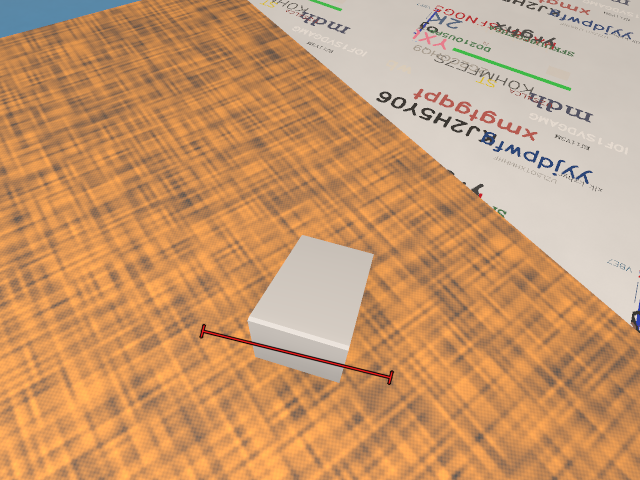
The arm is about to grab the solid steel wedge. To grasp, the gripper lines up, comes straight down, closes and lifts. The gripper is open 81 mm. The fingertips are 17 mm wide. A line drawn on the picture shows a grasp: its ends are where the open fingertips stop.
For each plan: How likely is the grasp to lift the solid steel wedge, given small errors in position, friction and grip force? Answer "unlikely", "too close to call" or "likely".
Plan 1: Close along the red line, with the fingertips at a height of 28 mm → likely
